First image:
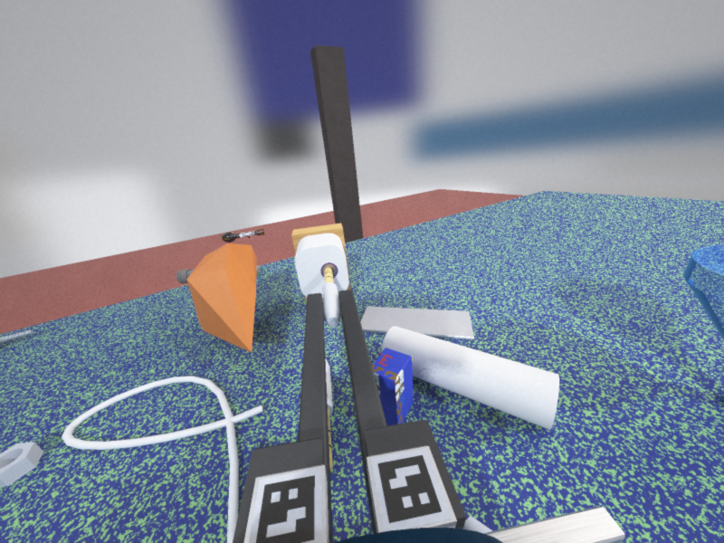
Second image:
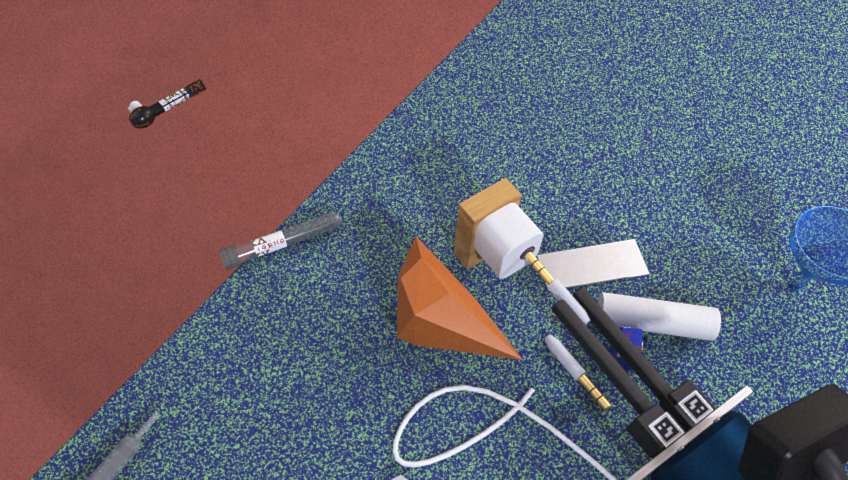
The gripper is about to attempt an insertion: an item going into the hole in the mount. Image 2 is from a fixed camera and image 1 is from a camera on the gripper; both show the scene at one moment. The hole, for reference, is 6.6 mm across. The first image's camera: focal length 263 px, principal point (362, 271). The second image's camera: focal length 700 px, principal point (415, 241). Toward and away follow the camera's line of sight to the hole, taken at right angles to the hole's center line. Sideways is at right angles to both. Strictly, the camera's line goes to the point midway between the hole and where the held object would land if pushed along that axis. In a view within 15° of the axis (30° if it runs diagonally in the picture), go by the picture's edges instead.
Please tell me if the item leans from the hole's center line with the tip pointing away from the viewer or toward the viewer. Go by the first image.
Toward
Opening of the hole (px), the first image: (329, 271)
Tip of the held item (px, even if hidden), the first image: (328, 270)
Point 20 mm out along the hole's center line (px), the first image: (330, 282)
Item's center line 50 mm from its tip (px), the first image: (331, 304)
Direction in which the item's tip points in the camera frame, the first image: [-0.15, -0.42, 0.89]
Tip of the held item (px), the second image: (527, 253)
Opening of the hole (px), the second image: (527, 253)
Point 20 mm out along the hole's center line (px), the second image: (544, 272)
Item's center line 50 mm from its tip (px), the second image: (570, 304)
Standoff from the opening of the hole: 0.2 mm
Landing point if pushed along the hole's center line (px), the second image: (527, 253)
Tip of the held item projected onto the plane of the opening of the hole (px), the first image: (328, 270)
